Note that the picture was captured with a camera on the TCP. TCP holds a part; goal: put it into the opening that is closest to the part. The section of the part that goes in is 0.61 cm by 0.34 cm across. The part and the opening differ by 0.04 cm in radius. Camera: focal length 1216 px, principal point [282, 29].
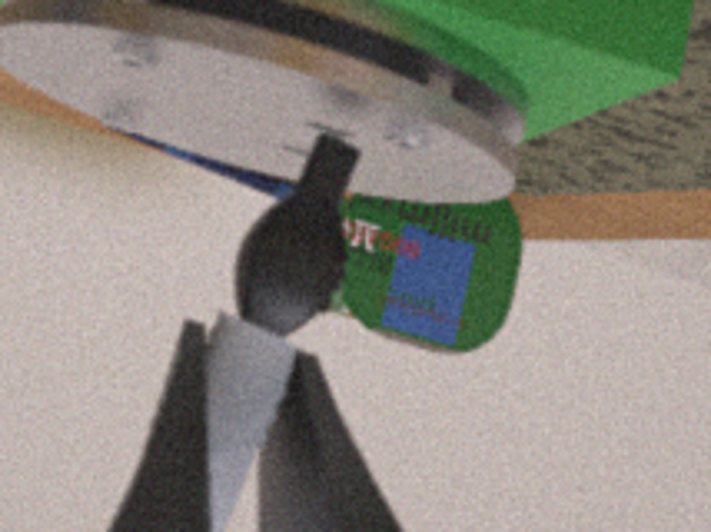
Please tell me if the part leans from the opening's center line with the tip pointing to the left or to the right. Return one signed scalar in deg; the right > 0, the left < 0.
+8

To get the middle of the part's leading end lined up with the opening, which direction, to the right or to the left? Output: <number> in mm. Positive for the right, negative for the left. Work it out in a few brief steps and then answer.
Tip at [340, 142], opening at [329, 131]
Gap along the axis ≈ 2.4 mm
Pushed straight in, it lands at [345, 124]
Its miss has a component of 13.4 px to the right
Scale that way ≈ 7.81 px/mm
Offset = 13.4 / 7.81 = 1.7 mm
=> -1.7

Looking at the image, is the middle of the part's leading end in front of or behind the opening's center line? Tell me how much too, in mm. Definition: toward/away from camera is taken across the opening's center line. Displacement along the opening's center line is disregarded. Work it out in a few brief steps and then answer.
Tip at [340, 142], opening at [329, 131]
Gap along the axis ≈ 2.4 mm
Pushed straight in, it lands at [345, 124]
Its miss has a component of 10.7 px toward the viewer
Scale that way ≈ 1.61 px/mm
Offset = 10.7 / 1.61 = 6.6 mm
=> In front, 6.6 mm
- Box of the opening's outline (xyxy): [304, 122, 354, 139]
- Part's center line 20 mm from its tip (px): [276, 292]
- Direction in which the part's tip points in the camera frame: [0.40, -0.88, 0.28]
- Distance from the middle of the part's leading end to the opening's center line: 6.9 mm
